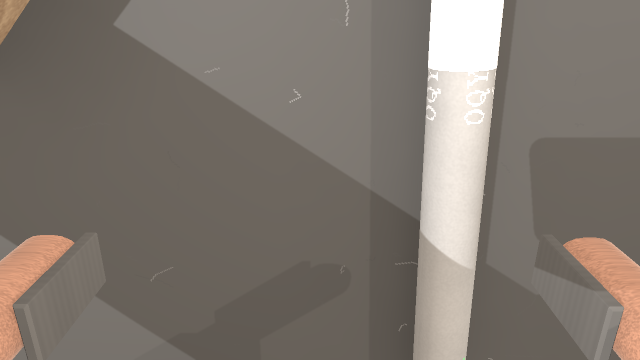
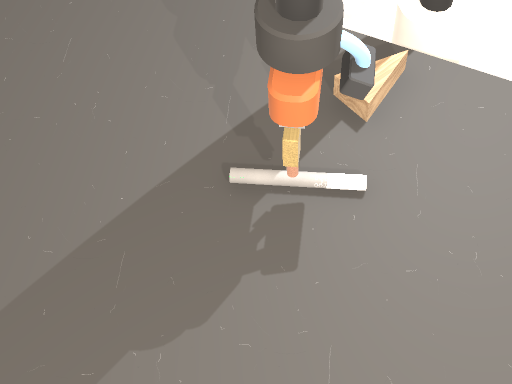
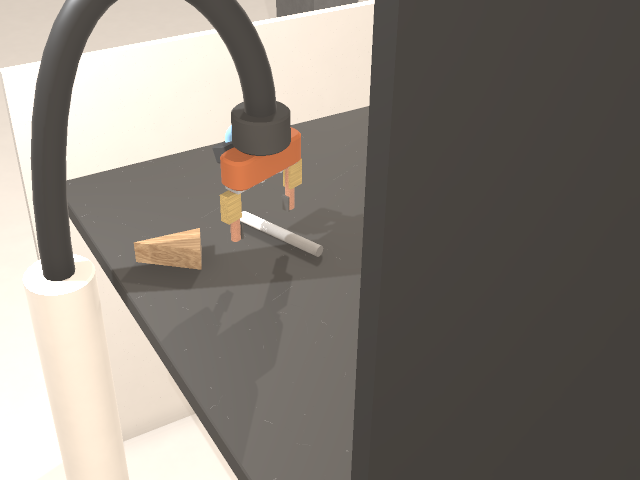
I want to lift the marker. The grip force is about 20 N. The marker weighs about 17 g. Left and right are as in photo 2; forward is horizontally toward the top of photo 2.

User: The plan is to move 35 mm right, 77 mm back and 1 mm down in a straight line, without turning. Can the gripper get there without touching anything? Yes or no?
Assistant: Yes
